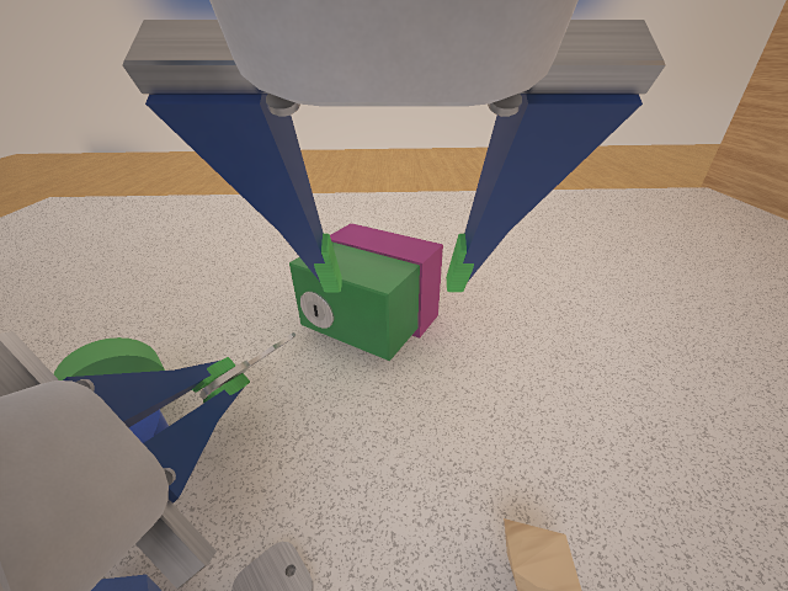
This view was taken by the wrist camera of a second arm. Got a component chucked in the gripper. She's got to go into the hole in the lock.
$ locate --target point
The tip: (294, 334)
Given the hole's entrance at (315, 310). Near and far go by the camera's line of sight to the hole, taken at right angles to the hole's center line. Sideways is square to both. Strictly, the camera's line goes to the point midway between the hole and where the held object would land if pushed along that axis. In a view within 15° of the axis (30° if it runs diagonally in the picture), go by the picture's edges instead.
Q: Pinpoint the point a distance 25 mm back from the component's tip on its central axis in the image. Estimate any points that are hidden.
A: (259, 357)

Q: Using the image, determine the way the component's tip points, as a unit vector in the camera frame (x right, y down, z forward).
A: [0.60, -0.45, 0.66]

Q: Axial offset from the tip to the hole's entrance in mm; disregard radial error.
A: 23.0 mm

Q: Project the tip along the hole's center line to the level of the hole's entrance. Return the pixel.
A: (319, 314)

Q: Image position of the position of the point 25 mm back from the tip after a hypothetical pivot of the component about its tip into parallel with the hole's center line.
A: (263, 359)

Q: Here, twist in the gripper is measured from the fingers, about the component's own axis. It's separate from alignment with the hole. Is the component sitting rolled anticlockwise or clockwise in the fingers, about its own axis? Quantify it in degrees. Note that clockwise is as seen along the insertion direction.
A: Can't tell exactly from this view: somewhere between 6 deg clockwise and 30 deg anticlockwise. A closer look or another angle would help.

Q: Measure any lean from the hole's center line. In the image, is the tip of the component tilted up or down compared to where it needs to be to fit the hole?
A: down

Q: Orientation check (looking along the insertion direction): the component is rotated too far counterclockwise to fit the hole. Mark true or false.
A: False

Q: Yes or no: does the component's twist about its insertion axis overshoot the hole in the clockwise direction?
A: Yes

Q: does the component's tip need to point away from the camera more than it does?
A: yes

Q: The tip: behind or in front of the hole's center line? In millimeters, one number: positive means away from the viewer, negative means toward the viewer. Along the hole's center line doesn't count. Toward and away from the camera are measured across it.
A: -0.2
